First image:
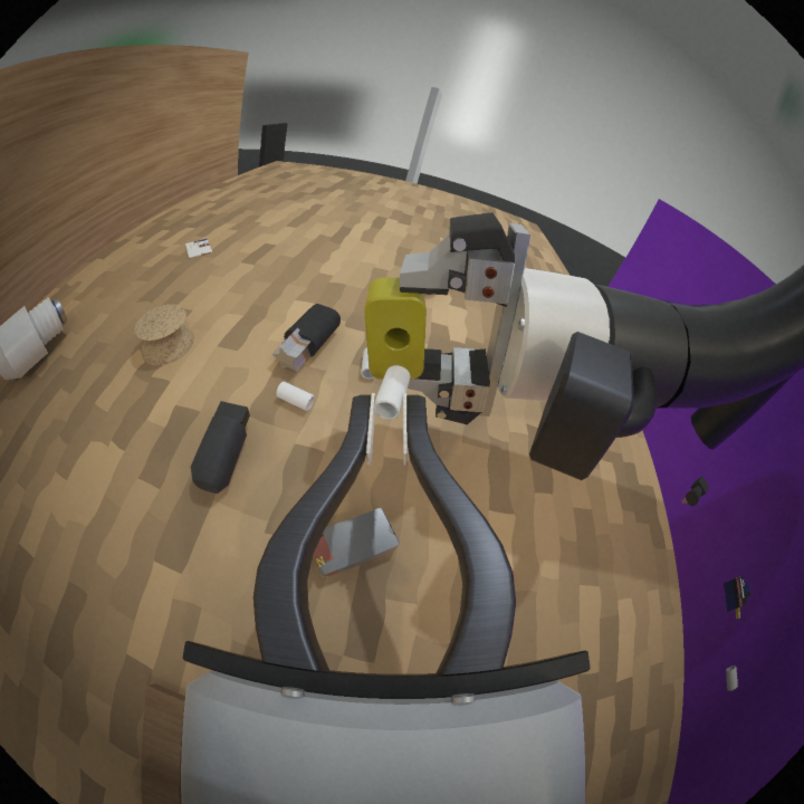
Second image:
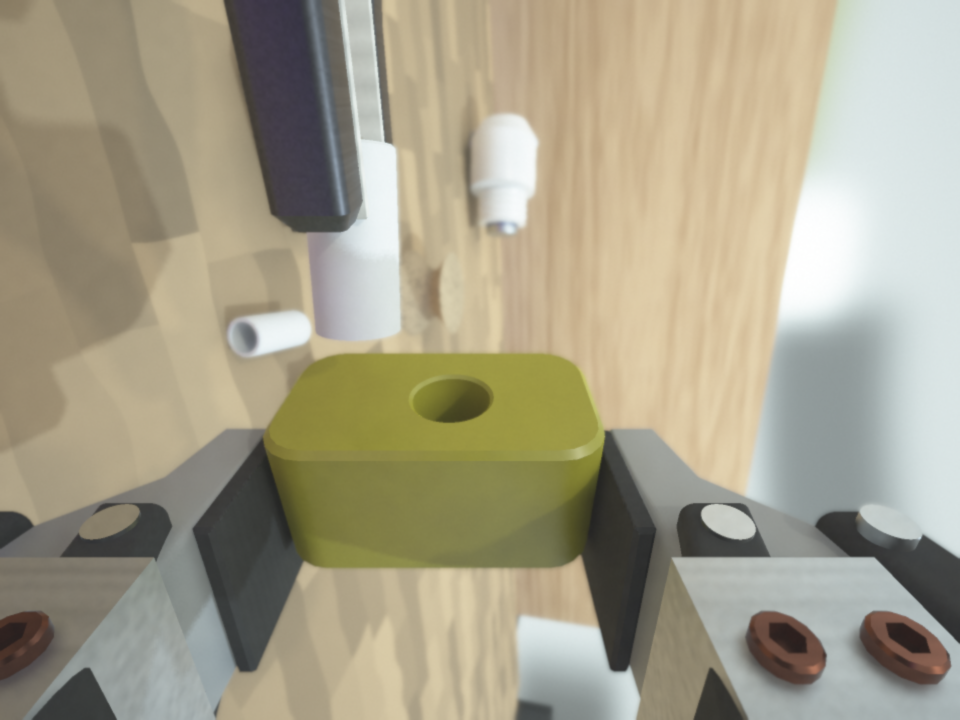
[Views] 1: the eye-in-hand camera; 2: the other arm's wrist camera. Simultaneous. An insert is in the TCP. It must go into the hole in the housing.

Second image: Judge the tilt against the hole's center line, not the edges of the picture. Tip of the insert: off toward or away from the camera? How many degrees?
Toward, 11°
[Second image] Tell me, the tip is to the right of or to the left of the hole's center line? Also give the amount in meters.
left, 0.0109 m
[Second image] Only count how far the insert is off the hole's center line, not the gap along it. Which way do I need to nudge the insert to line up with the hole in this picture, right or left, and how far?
Right, 10.9 mm
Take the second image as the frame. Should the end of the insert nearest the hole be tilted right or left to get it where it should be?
right
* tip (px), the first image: (398, 375)
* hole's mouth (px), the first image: (397, 339)
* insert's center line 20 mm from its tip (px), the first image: (386, 408)
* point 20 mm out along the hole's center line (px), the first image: (396, 369)
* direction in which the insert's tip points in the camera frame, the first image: [0.20, -0.67, 0.71]
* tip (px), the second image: (358, 329)
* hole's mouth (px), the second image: (451, 396)
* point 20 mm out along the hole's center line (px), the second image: (445, 251)
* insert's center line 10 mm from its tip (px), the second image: (354, 246)
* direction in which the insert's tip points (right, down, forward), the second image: [-0.03, 0.95, 0.32]
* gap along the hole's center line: 0.0103 m
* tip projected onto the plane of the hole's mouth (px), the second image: (369, 398)
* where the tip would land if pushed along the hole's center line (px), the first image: (398, 360)
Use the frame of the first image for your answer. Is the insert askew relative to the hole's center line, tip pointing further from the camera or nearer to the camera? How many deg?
further, 1°
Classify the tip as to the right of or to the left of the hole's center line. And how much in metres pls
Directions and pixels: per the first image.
right, 0.0006 m
